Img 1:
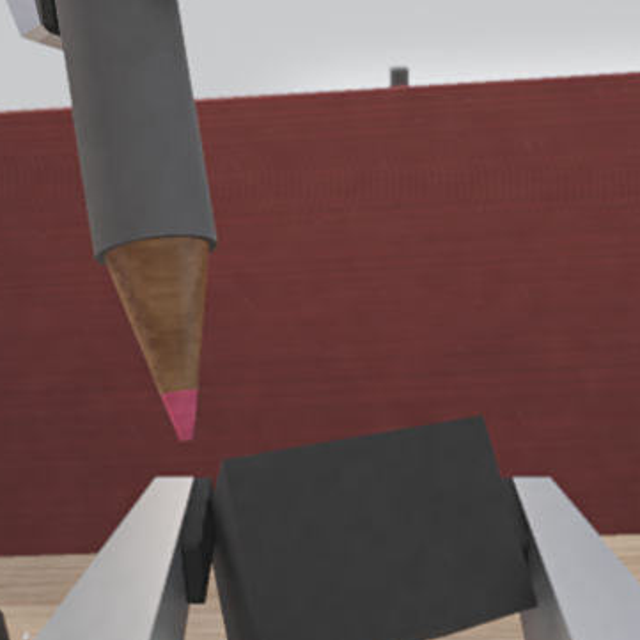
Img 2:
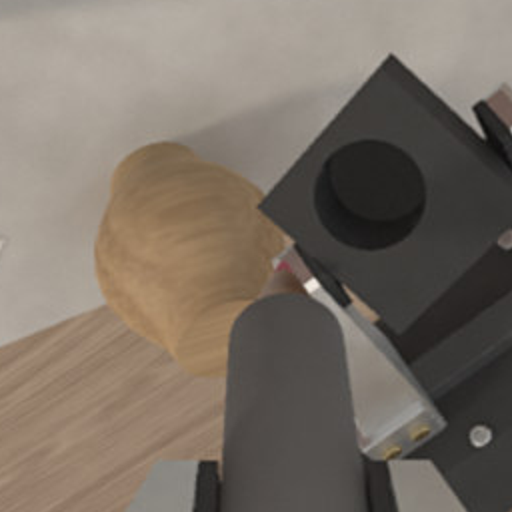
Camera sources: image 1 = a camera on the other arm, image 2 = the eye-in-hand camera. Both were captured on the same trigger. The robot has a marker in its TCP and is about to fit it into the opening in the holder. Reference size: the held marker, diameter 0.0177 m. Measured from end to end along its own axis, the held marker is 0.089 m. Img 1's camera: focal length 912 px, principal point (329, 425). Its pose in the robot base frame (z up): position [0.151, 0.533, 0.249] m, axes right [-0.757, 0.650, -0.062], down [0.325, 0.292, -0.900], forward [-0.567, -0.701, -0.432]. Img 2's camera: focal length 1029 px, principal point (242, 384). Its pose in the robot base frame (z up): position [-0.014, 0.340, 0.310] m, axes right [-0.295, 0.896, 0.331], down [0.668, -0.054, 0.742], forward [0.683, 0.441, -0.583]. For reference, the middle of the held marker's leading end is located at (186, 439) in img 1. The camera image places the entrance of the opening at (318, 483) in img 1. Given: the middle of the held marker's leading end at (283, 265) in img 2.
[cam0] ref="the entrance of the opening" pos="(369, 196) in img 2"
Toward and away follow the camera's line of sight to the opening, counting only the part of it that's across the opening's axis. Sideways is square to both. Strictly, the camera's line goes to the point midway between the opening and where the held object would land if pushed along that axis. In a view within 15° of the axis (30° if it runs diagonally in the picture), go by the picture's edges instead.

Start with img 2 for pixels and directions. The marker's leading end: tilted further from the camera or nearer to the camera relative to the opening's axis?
Nearer
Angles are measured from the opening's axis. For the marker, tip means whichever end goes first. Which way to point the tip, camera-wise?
Away from the camera.
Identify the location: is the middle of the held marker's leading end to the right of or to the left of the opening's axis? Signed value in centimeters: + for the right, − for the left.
-0.73
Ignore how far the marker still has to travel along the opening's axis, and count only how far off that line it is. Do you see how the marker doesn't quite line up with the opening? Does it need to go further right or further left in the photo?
It needs to go further right.
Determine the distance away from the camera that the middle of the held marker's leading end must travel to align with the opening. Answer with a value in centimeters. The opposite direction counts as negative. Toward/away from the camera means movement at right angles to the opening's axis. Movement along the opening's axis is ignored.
-1.55
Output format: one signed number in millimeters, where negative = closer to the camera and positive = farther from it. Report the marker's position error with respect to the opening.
15.5
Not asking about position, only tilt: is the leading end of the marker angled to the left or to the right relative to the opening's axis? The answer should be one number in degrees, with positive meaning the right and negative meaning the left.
-14
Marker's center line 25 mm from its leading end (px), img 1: (160, 270)
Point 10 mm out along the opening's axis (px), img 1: (302, 418)
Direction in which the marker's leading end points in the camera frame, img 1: [0.16, 0.99, -0.04]
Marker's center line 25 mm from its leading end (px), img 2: (285, 335)
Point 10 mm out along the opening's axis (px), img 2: (363, 209)
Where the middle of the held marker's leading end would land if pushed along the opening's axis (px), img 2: (293, 249)
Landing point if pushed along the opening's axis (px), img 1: (200, 510)
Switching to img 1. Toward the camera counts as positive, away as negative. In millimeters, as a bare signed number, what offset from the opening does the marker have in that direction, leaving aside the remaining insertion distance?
-0.8
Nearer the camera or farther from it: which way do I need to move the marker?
Nearer the camera.
